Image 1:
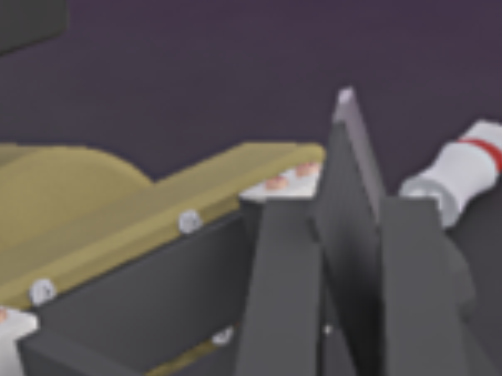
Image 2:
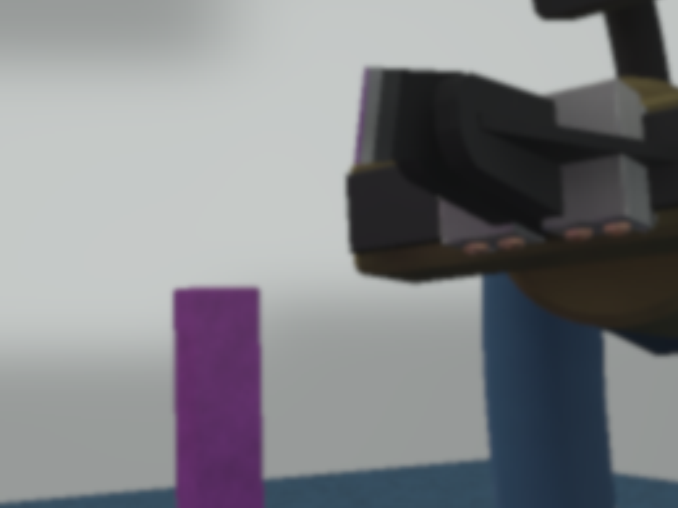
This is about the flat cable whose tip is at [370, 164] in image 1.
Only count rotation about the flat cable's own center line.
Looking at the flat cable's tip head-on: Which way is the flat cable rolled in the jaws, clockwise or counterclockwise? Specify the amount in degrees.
Clockwise, 18 degrees
